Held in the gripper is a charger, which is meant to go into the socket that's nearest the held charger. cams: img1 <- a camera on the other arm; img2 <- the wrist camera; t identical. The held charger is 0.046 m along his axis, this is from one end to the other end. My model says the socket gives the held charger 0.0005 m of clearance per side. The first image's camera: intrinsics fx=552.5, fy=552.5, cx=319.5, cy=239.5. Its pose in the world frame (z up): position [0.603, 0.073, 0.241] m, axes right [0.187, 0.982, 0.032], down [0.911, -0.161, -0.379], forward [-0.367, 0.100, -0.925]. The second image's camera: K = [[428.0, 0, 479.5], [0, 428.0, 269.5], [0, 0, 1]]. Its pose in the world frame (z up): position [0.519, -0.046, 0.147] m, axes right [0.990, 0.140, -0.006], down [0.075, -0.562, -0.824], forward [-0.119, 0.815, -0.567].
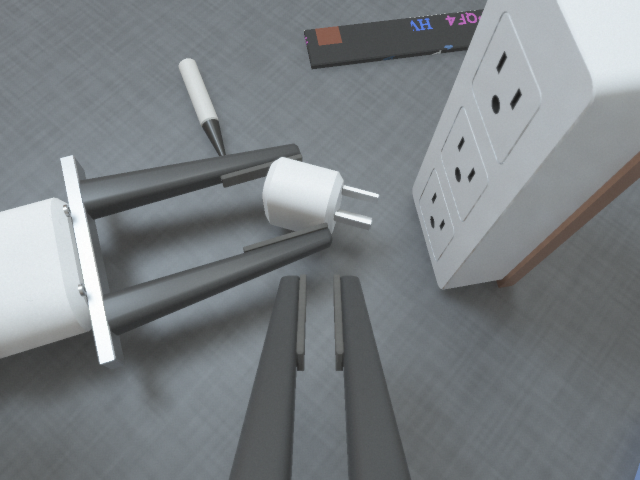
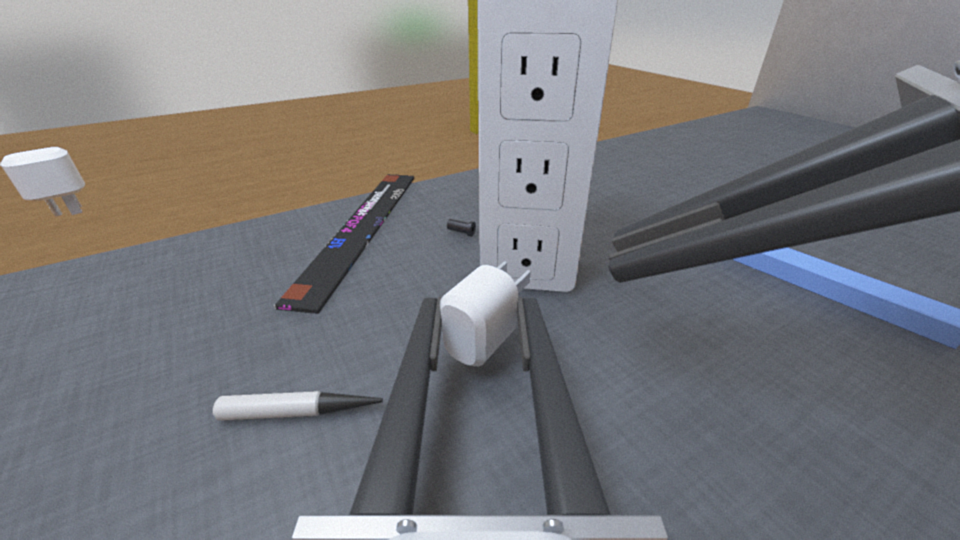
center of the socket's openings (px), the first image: (435, 216)
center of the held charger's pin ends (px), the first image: (373, 217)
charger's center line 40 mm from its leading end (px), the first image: (283, 193)
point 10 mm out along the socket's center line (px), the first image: (413, 220)
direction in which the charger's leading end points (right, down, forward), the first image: [0.96, 0.26, -0.08]
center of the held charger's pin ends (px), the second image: (517, 279)
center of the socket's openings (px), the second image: (526, 253)
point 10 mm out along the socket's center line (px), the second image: (525, 263)
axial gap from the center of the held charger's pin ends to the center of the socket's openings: 27.0 mm
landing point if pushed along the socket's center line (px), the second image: (520, 250)
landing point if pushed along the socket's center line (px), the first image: (434, 207)

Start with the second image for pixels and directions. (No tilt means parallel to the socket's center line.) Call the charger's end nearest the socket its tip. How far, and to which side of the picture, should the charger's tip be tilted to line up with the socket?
27° to the left

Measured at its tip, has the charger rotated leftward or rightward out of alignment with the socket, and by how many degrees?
Rightward, 27°

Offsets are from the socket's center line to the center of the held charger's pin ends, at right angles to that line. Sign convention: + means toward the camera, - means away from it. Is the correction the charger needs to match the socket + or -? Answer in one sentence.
The correction is -.

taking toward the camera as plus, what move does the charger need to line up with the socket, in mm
-1.5 mm

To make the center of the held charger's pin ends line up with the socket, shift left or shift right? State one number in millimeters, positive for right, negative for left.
+3.4

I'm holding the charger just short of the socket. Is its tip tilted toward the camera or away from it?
Toward the camera.

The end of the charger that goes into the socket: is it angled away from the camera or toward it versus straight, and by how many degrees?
Toward the camera, 2°
